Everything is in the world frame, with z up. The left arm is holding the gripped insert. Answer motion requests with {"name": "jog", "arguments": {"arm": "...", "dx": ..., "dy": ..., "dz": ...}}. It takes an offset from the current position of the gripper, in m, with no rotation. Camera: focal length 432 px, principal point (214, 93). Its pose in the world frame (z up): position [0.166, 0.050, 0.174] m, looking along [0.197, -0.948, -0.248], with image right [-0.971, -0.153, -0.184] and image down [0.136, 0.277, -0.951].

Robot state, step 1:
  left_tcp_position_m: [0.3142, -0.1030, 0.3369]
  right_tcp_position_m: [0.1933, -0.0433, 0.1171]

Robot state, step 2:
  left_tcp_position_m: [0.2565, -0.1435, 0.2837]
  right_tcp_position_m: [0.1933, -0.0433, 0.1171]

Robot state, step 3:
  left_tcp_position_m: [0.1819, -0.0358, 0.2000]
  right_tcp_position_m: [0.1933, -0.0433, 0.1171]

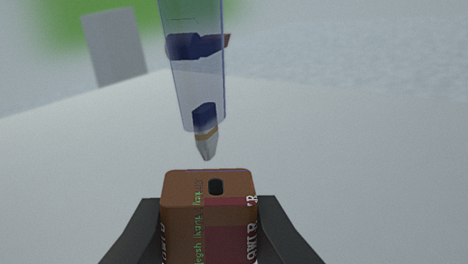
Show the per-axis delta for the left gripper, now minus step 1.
[-0.1323, 0.0672, -0.1369]
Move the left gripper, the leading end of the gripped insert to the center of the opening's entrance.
{"name": "jog", "arguments": {"arm": "left", "dx": 0.0020, "dy": -0.0085, "dz": -0.0114}}
